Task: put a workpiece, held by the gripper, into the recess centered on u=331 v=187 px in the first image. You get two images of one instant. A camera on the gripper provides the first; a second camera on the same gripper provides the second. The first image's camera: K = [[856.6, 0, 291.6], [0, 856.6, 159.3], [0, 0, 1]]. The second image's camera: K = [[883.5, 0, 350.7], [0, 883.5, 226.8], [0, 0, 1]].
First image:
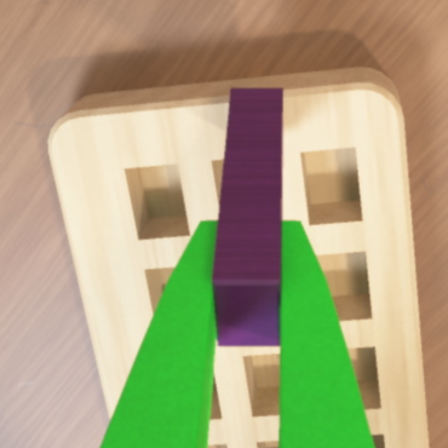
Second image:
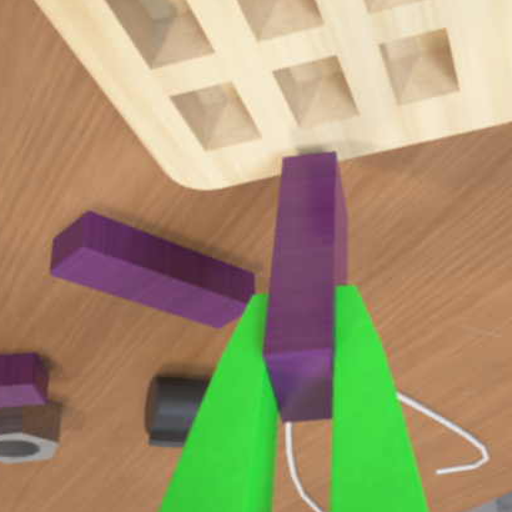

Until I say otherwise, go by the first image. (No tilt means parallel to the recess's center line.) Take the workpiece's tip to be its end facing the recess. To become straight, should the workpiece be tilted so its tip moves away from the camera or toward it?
It should be tilted so its tip moves away from the camera.
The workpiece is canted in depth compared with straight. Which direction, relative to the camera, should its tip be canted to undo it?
Away from the camera
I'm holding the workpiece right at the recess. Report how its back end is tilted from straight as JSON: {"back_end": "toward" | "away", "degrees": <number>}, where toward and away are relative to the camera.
{"back_end": "away", "degrees": 18.3}
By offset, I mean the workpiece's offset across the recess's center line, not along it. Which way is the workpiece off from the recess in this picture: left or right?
left
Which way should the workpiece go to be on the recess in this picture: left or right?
right
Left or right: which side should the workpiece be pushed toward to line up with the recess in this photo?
right
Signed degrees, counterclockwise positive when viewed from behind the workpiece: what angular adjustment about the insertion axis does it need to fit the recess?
+7.2
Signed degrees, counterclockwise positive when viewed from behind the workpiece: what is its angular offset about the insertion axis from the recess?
-7.2
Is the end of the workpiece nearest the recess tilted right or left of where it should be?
left
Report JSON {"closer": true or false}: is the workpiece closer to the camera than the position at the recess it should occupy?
{"closer": true}
